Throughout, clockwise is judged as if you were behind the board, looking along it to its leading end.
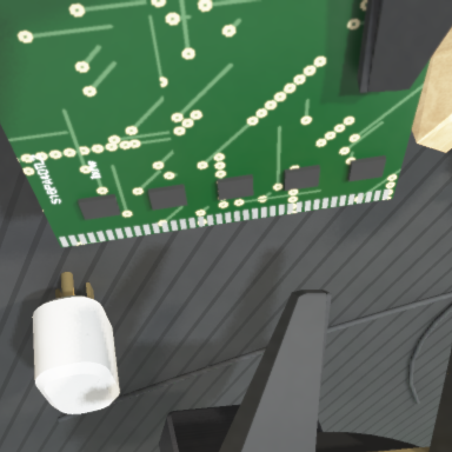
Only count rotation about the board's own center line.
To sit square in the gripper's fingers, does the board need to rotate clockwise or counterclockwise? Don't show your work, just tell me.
Clockwise
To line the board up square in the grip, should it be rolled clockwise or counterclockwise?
Clockwise
